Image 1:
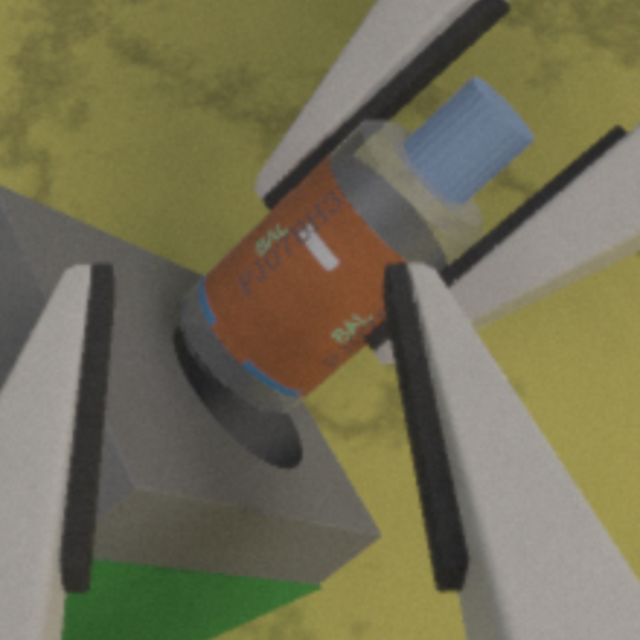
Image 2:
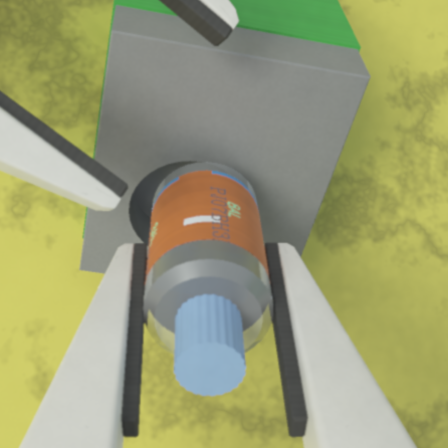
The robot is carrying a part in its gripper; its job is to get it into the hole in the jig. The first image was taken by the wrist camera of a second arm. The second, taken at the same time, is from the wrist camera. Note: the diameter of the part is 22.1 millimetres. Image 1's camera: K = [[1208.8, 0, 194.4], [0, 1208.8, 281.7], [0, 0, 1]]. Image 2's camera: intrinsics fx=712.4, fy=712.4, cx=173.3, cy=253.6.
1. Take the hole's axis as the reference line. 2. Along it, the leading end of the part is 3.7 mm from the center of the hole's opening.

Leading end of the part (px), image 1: x=230, y=359
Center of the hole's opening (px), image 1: x=239, y=394
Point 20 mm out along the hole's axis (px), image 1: x=340, y=307
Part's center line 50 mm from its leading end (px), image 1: x=494, y=117
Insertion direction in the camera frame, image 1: [-0.70, 0.64, 0.32]
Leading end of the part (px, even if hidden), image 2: x=204, y=204
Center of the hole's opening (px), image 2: x=188, y=212
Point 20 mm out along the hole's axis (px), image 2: x=190, y=271
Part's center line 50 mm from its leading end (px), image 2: x=209, y=363
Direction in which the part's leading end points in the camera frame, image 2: [0.02, -0.55, 0.84]
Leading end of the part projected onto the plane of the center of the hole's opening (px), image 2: x=204, y=194
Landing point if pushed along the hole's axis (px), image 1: x=211, y=374
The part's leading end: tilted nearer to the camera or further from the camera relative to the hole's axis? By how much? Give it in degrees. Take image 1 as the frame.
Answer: Further, 6°
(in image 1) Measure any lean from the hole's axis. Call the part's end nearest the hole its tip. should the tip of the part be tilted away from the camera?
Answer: no
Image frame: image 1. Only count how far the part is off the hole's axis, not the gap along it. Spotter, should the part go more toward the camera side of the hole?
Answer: No
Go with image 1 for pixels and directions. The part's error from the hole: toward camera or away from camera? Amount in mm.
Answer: Toward camera, 3.4 mm.
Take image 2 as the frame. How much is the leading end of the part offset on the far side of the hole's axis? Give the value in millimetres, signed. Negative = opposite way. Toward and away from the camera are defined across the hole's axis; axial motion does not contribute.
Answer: -4.6
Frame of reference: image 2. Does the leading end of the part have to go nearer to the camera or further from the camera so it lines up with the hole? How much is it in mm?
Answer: Further, 4.6 mm
